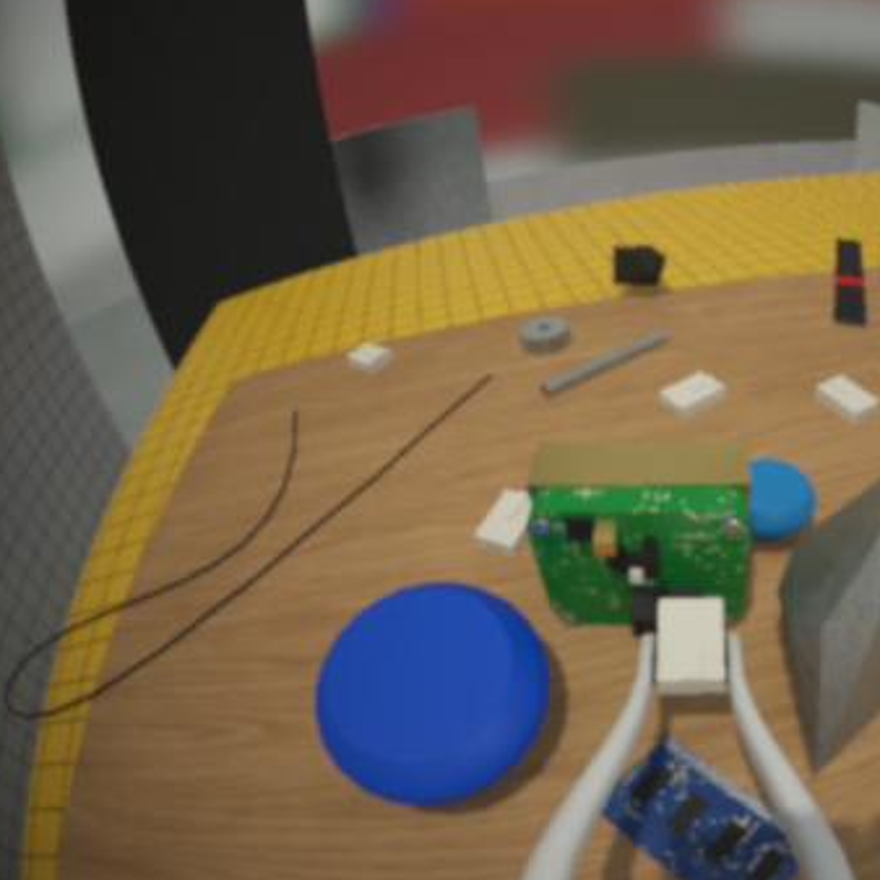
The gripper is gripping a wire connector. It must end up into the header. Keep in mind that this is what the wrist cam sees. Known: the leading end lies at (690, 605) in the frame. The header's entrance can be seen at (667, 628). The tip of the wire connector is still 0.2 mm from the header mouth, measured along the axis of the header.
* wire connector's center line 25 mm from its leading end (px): (690, 679)
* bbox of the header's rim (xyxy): [636, 621, 696, 634]
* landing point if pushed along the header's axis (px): (690, 604)
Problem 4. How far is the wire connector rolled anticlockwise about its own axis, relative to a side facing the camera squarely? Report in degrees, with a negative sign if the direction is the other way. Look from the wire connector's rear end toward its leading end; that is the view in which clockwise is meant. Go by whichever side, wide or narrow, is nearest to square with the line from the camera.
1
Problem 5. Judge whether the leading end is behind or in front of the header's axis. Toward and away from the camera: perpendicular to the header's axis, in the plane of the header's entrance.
in front
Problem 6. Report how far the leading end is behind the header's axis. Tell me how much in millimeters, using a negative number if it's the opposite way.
-13.6
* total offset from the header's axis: 15.4 mm
